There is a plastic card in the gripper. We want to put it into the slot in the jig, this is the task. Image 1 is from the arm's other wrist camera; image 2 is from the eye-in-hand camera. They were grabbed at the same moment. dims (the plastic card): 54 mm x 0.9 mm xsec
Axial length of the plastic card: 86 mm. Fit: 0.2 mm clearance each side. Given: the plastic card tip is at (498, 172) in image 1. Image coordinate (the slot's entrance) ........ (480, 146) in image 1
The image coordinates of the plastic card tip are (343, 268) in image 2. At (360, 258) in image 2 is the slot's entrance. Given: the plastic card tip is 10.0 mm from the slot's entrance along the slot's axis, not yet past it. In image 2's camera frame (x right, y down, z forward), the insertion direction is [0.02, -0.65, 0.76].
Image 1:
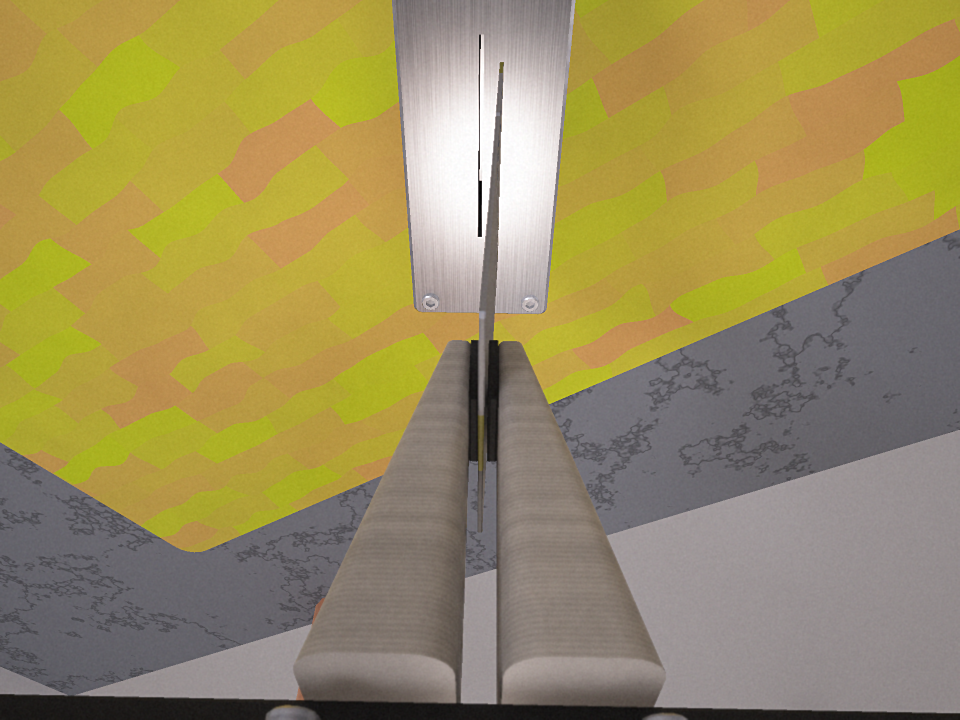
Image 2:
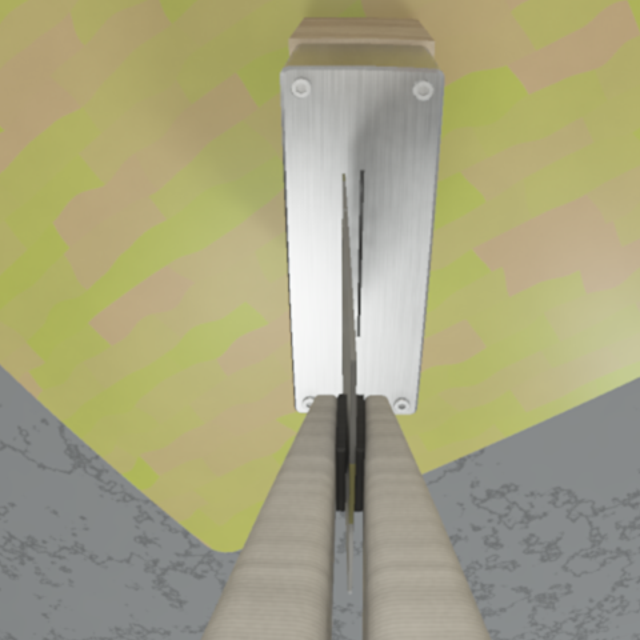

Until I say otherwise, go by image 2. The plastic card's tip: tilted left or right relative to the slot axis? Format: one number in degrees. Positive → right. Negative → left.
-2
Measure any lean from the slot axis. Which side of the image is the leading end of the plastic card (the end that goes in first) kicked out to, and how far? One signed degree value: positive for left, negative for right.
2°
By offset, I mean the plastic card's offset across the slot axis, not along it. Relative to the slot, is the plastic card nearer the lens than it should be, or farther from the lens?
Nearer
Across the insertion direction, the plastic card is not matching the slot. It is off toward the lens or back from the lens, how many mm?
Toward the lens, 2.2 mm.
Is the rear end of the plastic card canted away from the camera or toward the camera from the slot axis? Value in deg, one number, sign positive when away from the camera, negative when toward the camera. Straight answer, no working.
-2
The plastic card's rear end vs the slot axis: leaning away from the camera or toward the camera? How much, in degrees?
Toward, 2°
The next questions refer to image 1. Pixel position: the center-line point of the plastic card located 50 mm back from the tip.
(490, 298)
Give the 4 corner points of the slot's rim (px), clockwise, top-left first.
(478, 39), (484, 39), (481, 233), (477, 233)
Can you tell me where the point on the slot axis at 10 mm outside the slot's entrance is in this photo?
(479, 163)
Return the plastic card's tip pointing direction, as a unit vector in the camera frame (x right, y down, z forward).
[0.05, -0.70, 0.71]
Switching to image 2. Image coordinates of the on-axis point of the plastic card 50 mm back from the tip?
(347, 372)
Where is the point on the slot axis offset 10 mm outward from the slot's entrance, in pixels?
(360, 275)
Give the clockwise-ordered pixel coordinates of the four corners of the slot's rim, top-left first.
(359, 173), (364, 173), (360, 334), (356, 334)
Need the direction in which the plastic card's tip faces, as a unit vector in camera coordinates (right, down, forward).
[-0.02, -0.62, 0.79]
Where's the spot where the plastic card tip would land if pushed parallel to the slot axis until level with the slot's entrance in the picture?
(343, 251)
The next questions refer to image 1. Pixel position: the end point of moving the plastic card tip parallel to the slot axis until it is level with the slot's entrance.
(498, 154)
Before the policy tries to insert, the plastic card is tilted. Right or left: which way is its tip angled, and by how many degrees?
Right, 2 degrees
